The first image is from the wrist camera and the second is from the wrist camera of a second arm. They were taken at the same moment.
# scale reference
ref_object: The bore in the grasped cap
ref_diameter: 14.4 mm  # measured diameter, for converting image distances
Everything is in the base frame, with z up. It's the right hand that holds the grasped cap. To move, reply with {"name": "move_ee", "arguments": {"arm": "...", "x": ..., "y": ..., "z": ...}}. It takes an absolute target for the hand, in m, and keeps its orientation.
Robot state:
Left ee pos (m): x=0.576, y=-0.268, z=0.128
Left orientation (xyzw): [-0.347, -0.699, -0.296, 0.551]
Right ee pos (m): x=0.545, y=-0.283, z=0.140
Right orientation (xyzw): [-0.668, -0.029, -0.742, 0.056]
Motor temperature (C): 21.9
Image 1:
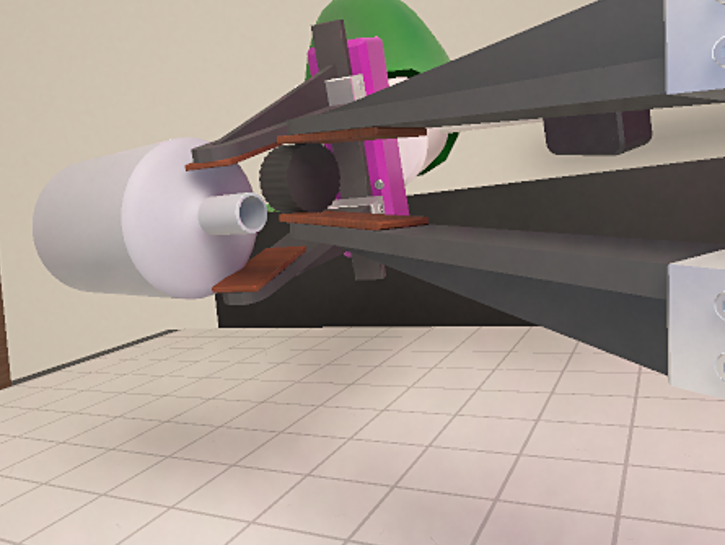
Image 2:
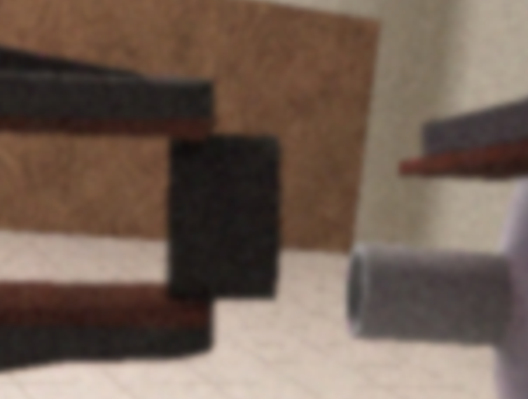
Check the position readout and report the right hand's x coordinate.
0.545 m
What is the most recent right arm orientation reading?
[-0.668, -0.029, -0.742, 0.056]
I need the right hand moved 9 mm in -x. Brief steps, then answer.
Now at x=0.545, y=-0.283, z=0.140
Move by x=-0.009, y=0.000, z=0.000
x: 0.545 - 0.009 = 0.536
y: -0.283 + 0.000 = -0.283
z: 0.140 + 0.000 = 0.140
So: {"name": "move_ee", "arguments": {"arm": "right", "x": 0.536, "y": -0.283, "z": 0.140}}
